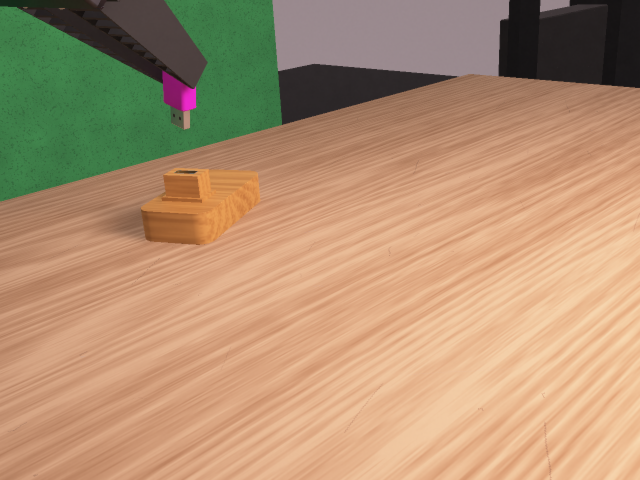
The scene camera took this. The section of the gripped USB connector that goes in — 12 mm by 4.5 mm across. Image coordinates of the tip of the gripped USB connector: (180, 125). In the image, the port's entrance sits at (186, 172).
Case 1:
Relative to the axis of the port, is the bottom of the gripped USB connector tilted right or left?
Left
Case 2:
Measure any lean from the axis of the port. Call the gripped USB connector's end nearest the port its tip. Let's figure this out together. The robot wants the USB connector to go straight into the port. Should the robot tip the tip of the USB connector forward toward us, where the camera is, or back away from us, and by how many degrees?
Forward toward us, 10 degrees.
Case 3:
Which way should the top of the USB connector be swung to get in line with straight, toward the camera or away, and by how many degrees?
Away from the camera, 10°
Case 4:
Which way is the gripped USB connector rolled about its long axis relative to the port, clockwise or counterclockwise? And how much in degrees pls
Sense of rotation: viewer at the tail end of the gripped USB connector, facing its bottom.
Clockwise, 26 degrees
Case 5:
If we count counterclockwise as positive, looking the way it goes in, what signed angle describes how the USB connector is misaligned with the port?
-26°
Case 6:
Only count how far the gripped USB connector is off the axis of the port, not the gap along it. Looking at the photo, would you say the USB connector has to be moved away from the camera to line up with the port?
Yes
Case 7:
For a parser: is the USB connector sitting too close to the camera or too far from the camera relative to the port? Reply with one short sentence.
It is too close to the camera.
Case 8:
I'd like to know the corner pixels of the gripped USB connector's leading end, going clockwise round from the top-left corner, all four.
(170, 123), (177, 121), (190, 128), (183, 129)
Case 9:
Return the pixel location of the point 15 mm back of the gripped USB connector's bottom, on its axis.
(179, 100)
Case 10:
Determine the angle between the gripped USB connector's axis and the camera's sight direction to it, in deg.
68 degrees
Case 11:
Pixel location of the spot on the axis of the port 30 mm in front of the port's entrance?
(179, 121)
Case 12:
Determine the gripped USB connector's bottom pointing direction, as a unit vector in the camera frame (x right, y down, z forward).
[-0.07, 0.86, 0.51]
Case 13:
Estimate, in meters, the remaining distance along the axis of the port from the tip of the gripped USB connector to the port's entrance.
0.0282 m
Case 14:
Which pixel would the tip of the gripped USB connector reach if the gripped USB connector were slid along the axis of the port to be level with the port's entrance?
(186, 173)
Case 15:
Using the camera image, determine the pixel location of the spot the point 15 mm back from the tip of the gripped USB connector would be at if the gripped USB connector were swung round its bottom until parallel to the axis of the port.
(177, 98)
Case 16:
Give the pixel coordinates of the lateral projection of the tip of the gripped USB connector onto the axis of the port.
(179, 124)
